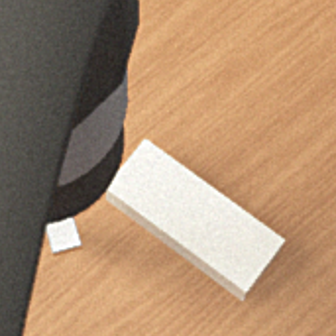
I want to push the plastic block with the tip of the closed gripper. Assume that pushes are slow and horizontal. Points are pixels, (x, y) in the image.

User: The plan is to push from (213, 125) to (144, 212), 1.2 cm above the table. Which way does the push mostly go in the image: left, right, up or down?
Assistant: down

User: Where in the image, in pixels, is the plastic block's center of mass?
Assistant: (193, 219)

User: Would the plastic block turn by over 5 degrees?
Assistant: Yes.
